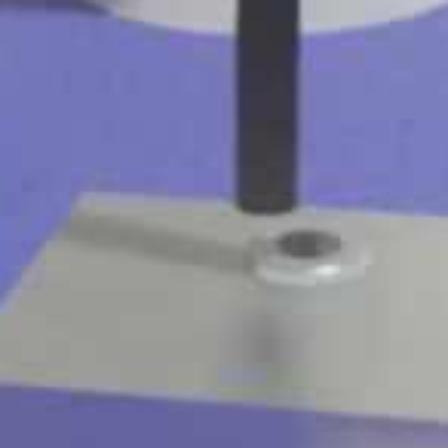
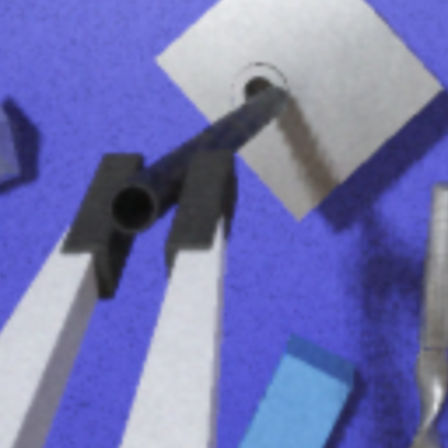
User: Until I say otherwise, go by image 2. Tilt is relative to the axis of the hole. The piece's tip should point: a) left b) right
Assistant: a
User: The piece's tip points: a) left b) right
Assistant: b
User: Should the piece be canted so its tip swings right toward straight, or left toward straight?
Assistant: Left
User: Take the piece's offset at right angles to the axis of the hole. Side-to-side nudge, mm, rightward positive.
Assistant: -5.3 mm
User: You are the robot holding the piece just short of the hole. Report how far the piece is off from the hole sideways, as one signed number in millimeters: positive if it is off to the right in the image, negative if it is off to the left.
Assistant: +5.3 mm
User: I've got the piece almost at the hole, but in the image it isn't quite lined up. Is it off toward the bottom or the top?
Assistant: bottom
